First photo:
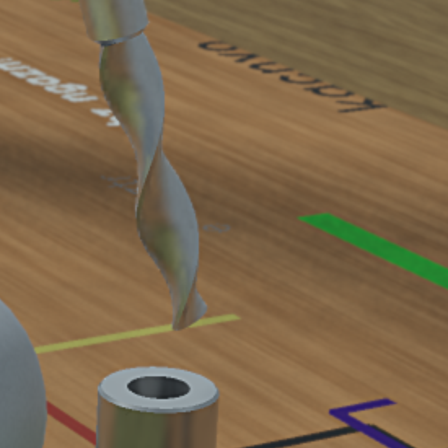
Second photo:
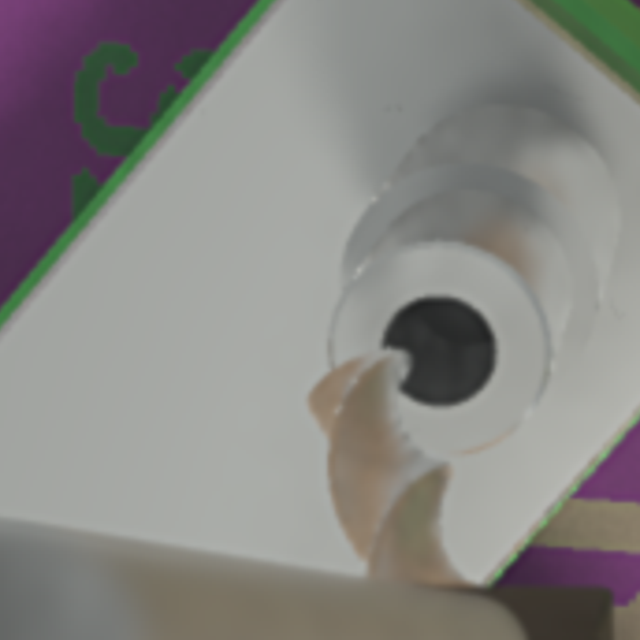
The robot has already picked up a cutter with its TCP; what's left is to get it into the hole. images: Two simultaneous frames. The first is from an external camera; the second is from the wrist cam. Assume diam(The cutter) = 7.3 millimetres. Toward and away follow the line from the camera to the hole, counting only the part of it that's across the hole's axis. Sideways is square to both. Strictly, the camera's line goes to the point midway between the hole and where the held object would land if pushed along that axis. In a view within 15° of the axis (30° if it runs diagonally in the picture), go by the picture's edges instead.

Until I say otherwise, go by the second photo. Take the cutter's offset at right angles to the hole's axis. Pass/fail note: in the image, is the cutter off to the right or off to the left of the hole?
Off to the left
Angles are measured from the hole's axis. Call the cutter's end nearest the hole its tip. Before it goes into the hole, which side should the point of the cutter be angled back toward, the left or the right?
It should be angled back toward the right.
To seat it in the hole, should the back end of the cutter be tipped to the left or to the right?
left
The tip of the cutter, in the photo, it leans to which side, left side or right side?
left
